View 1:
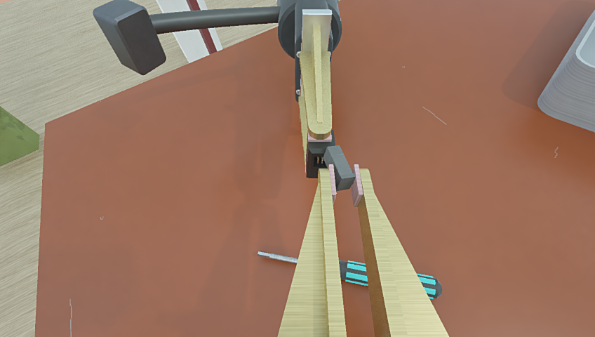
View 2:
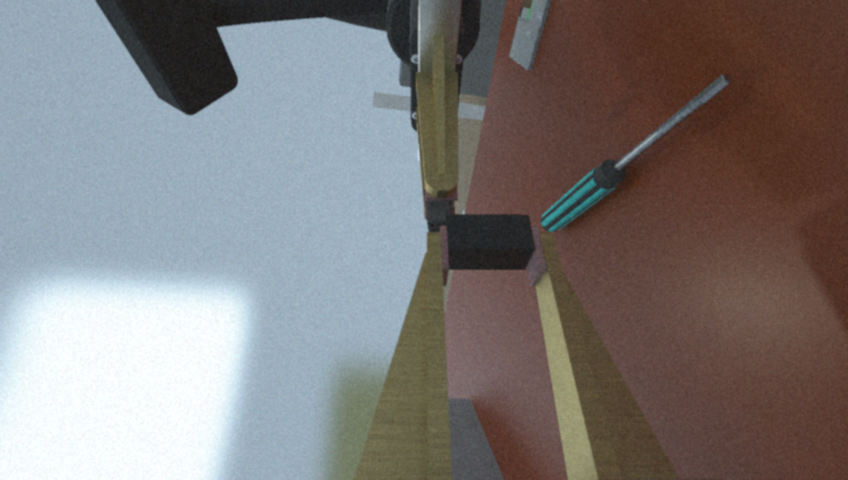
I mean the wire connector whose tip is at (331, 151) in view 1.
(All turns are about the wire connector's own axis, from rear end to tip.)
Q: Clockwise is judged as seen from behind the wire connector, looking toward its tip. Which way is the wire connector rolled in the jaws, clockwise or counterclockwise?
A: clockwise

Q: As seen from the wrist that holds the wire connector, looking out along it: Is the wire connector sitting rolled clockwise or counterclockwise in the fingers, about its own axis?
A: clockwise

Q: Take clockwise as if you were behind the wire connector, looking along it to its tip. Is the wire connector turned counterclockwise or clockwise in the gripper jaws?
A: clockwise

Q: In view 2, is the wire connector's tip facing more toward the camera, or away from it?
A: toward
